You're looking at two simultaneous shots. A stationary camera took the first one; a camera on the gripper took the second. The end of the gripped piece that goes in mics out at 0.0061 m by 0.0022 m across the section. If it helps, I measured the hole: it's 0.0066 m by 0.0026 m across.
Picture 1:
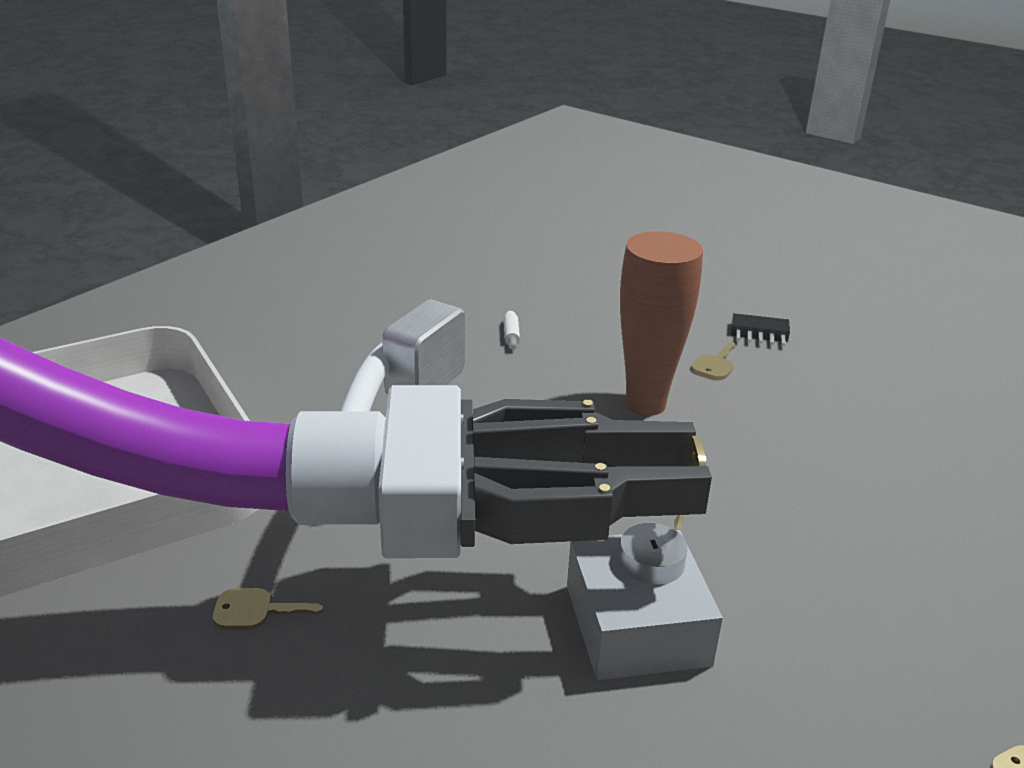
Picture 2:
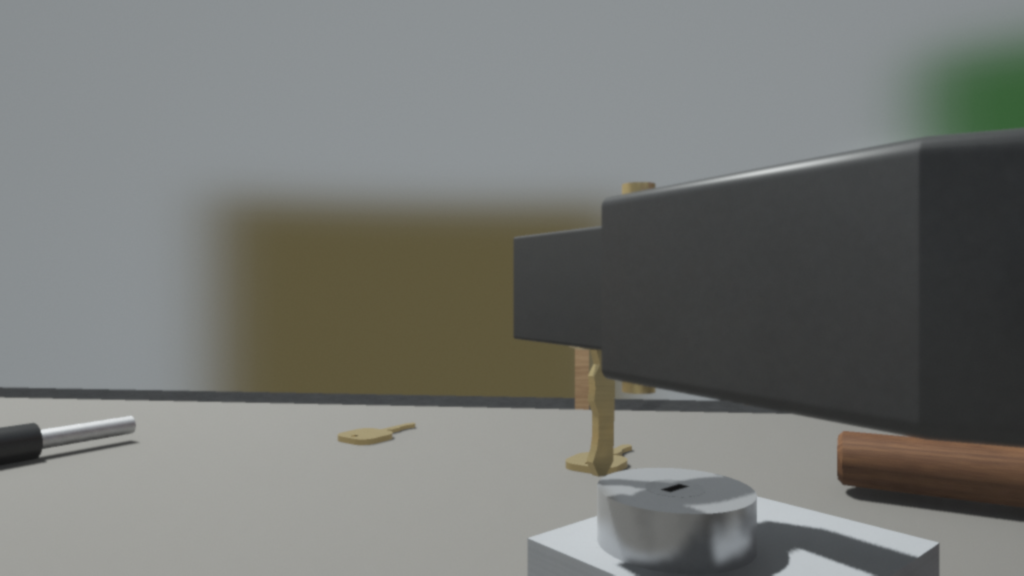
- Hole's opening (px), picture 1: [654, 544]
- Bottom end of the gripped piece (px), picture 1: [676, 528]
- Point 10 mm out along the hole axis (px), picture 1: [656, 528]
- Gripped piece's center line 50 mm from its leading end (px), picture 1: [698, 450]
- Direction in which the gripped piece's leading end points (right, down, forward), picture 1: [-0.10, 0.79, 0.60]
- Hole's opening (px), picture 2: [674, 488]
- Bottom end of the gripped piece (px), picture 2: [598, 475]
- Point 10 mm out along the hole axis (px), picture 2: [674, 439]
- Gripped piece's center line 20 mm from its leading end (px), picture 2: [601, 380]
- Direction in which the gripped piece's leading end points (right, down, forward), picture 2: [-0.04, 0.99, -0.11]
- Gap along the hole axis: 1 mm
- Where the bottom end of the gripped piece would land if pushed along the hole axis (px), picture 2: [598, 481]
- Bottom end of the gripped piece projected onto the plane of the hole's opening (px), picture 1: [675, 530]

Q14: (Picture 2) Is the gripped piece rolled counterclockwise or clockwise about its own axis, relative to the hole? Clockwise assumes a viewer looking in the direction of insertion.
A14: Clockwise

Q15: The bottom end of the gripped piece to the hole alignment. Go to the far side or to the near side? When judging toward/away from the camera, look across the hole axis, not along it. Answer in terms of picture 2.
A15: Near side

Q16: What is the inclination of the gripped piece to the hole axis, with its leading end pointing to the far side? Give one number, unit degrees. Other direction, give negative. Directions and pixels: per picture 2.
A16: -7

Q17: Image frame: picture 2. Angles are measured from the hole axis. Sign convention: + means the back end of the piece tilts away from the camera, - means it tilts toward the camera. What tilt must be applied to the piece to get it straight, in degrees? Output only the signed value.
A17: -7

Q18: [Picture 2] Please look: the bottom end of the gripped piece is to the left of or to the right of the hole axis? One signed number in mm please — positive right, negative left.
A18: -16

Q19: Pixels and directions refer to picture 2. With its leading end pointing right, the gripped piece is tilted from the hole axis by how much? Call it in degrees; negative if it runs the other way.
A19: -1

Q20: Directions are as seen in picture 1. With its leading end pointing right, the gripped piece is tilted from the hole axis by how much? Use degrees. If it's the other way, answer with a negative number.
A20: -5
